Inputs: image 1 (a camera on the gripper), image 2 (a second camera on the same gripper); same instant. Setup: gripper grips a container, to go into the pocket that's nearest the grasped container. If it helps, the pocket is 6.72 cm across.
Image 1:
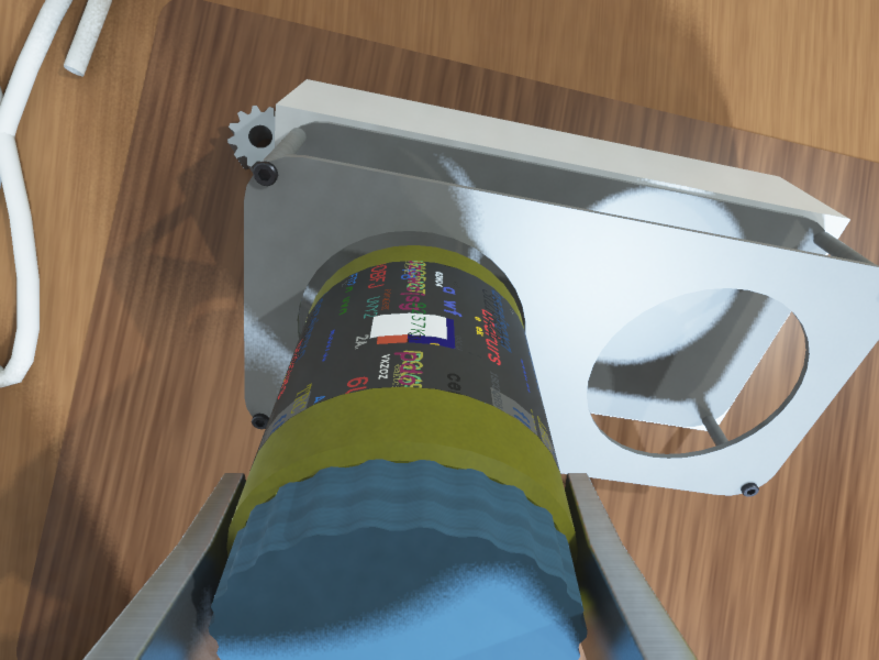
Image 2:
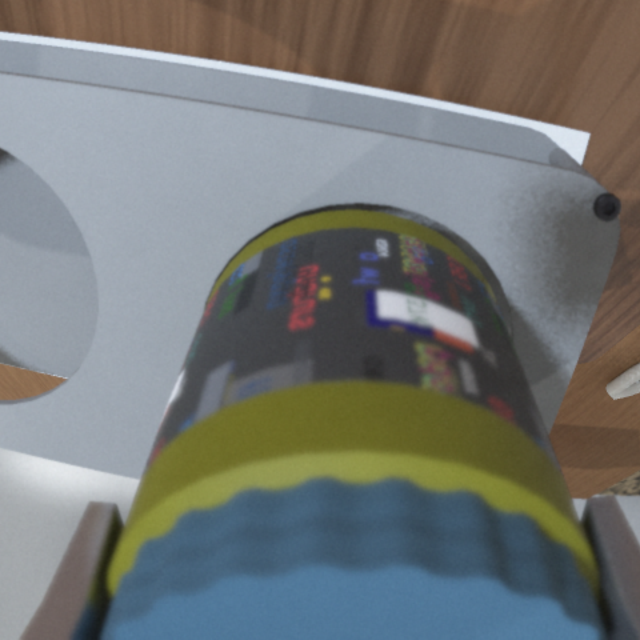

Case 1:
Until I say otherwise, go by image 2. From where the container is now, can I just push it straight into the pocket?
Yes. It's lined up and straight, so push it straight in.
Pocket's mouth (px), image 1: (412, 337)
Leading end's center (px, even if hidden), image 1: (415, 341)
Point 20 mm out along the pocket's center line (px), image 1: (408, 379)
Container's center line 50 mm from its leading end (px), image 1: (408, 469)
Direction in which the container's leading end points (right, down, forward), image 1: [-0.01, -0.55, 0.84]
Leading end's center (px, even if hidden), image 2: (352, 348)
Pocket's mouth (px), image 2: (357, 352)
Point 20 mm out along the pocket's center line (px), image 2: (358, 407)
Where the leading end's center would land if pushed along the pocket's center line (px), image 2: (352, 348)
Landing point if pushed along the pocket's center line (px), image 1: (415, 340)
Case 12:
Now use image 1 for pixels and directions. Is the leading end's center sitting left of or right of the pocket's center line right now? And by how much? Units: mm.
Right, 1.2 mm
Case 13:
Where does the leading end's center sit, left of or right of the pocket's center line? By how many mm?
Right, 1.2 mm
